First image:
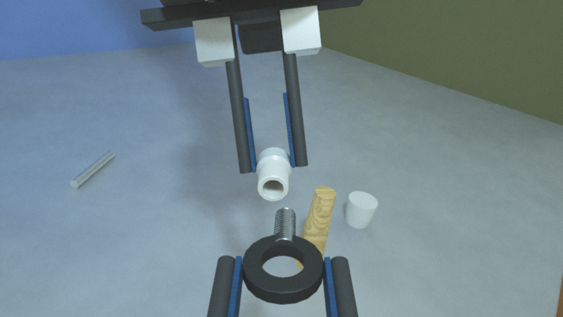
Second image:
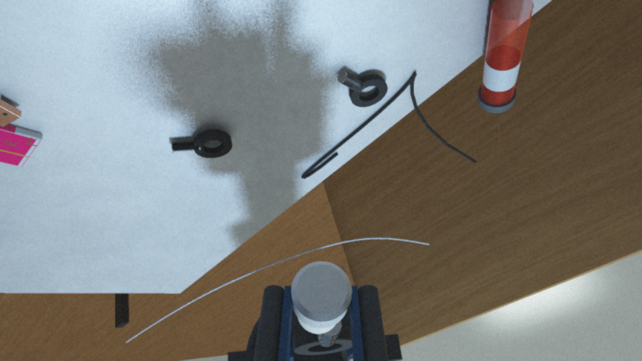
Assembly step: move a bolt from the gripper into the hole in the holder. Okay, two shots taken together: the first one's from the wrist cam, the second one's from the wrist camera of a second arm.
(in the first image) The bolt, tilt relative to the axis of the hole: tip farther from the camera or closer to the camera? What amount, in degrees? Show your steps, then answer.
If it were straight, the bolt would be seen about 39° from end-on
It's seen about 37° from end-on
Its tail end leans 39 - 37 = 2° closer to the camera, so its tip points farther from the camera
So: 2° farther

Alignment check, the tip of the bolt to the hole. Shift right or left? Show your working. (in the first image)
Tip at [285, 215], hole at [273, 189]
Gap along the axis ≈ 17.6 mm
Pushed straight in, it lands at [285, 188]
Its miss has a component of 12.3 px right
Scale that way ≈ 2.36 px/mm
Offset = 12.3 / 2.36 = 5.2 mm
So: Left

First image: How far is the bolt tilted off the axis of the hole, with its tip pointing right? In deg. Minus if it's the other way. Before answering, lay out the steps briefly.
Tip at [285, 215]
30 mm back along its center line: [282, 275]
If it were straight, that would be at [286, 277]
The difference has a component of 3.8 px left
At about 3.27 px/mm, that's 3.8 / 3.27 = 1.2 mm
Its tail end leans asin(1.2 / 30) = 2° that way, so its tip points right
So: 2

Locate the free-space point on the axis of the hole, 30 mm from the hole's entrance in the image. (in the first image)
[270, 238]

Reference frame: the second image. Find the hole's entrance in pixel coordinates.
[318, 312]

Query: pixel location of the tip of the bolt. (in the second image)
[330, 323]

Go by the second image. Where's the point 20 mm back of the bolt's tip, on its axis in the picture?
[325, 337]

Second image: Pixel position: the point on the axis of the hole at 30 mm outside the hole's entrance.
[314, 332]

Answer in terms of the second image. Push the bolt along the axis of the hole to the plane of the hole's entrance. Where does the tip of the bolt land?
[334, 311]

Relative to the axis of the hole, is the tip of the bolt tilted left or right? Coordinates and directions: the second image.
Right

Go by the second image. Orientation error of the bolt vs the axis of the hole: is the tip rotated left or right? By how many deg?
2° right
